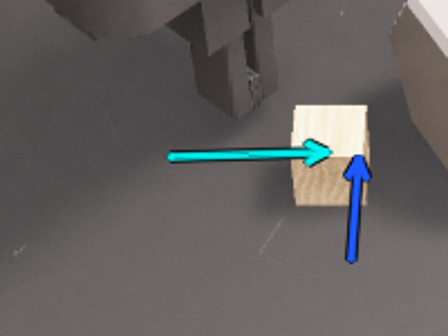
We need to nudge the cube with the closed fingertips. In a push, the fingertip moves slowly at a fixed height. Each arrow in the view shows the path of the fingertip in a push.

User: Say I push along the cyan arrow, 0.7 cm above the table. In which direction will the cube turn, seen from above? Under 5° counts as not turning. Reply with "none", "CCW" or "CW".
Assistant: CW
